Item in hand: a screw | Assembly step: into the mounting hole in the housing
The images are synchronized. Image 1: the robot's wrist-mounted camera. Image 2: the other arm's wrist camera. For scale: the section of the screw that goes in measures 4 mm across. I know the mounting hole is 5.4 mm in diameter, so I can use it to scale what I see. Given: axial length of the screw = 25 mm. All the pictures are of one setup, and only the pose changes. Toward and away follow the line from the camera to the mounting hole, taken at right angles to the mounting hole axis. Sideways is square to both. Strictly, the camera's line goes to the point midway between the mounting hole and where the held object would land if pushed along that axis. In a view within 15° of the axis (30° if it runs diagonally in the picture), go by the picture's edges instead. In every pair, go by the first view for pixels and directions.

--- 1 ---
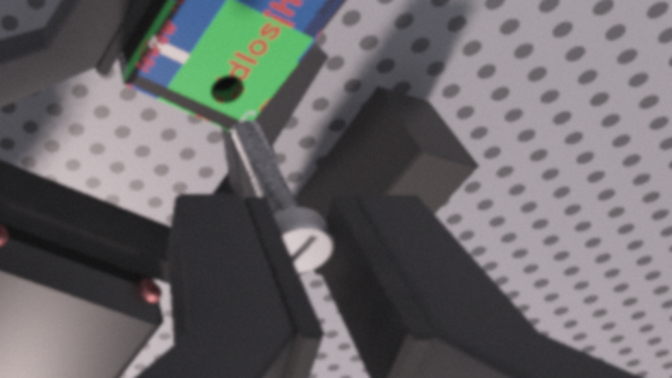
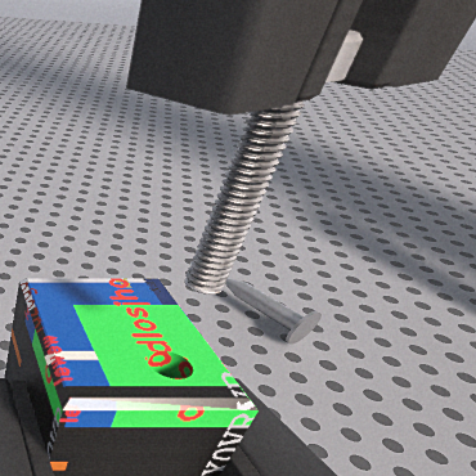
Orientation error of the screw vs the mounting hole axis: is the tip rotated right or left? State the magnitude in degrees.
0°
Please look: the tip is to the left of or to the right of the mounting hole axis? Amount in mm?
0.0 mm
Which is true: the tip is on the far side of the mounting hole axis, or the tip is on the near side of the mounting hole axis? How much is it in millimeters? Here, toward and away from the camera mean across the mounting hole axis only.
0.0 mm

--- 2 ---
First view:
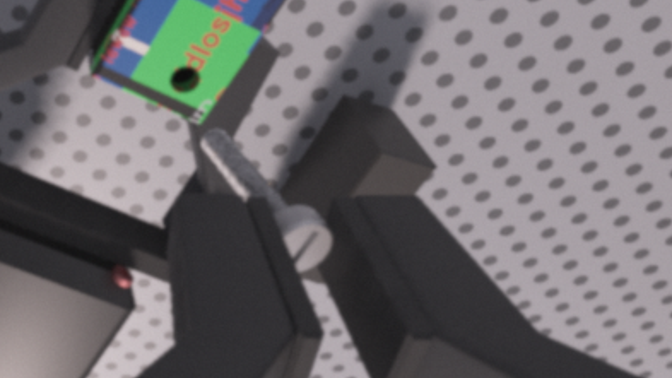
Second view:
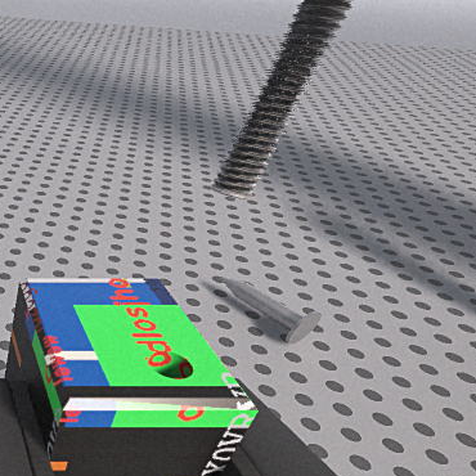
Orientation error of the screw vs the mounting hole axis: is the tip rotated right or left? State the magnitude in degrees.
Left, 10°
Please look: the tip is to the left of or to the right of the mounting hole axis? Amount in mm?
Right, 0.5 mm
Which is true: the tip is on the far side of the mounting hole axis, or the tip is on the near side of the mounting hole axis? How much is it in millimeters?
Near side, 1.0 mm

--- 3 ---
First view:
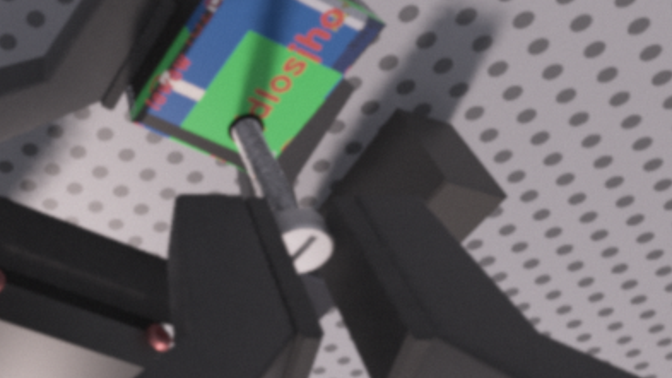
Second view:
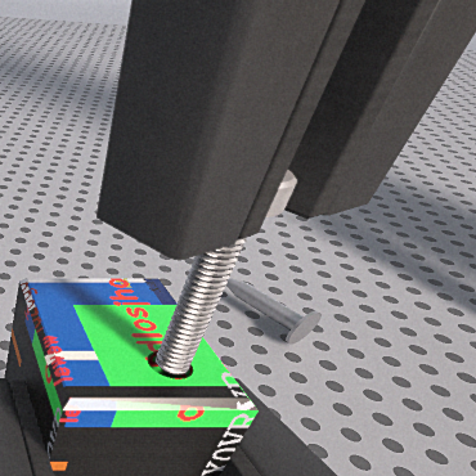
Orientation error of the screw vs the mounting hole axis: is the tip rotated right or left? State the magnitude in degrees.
0°
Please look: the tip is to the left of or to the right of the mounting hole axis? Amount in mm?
Left, 0.1 mm
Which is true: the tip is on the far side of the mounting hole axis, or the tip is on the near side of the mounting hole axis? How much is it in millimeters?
Far side, 0.2 mm

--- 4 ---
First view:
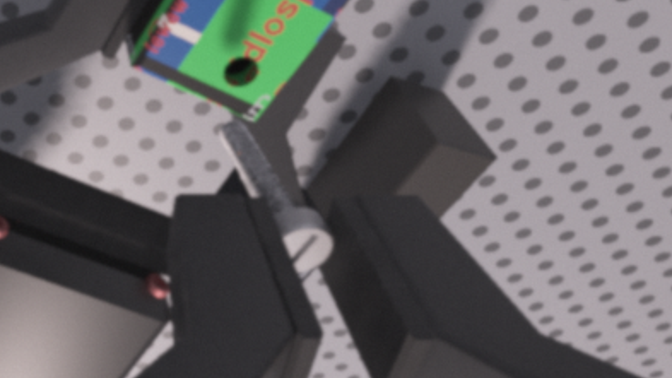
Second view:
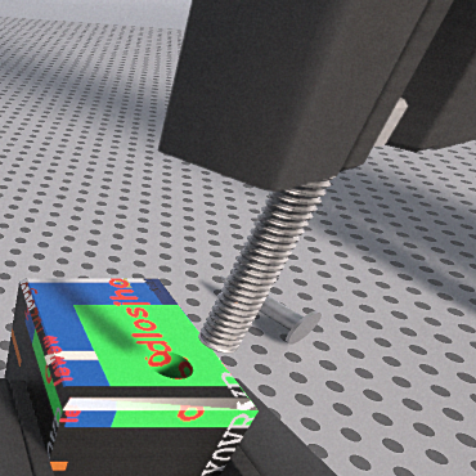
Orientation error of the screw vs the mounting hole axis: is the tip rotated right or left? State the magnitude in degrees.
Left, 4°
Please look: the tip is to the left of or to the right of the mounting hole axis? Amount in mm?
Left, 4.7 mm
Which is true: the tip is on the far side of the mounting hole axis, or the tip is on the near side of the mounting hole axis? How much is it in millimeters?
Far side, 3.4 mm
